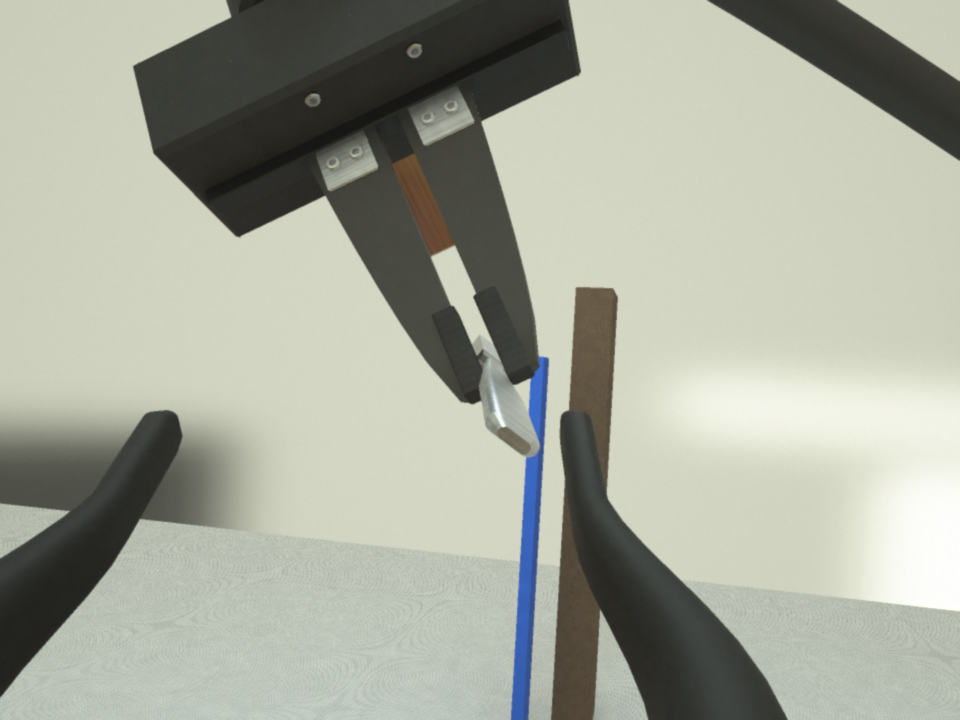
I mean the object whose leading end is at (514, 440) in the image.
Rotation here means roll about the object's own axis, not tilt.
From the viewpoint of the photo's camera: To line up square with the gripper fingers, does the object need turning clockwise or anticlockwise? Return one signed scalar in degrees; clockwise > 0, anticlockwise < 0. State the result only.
27
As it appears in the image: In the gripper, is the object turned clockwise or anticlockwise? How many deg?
Anticlockwise, 27°
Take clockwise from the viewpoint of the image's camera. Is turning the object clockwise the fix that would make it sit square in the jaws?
Yes
